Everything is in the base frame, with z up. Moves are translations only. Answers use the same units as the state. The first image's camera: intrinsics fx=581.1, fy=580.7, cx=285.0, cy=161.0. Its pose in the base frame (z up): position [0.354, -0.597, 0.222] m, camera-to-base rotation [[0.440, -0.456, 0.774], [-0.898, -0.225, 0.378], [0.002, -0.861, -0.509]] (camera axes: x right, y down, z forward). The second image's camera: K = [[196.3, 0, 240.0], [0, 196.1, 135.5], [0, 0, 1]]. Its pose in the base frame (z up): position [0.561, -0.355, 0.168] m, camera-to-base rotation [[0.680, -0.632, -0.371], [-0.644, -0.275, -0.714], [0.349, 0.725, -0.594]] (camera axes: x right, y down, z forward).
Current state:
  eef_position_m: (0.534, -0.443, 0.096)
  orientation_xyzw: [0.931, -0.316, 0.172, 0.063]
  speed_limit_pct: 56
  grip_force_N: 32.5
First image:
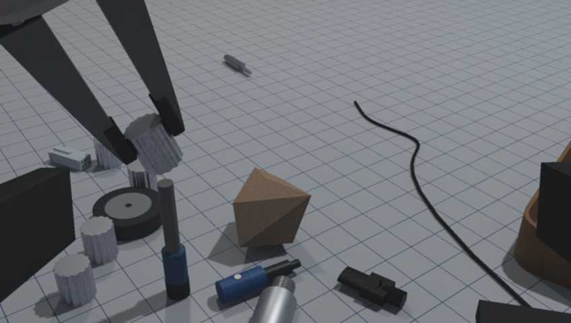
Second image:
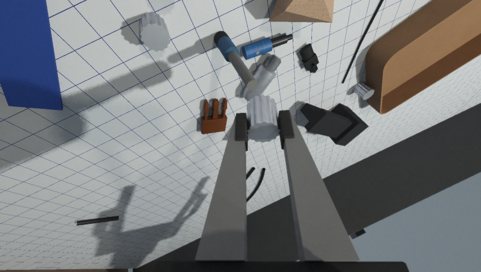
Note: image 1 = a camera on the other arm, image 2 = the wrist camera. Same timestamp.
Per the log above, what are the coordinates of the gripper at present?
(0.534, -0.443, 0.096)
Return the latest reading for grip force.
32.5 N
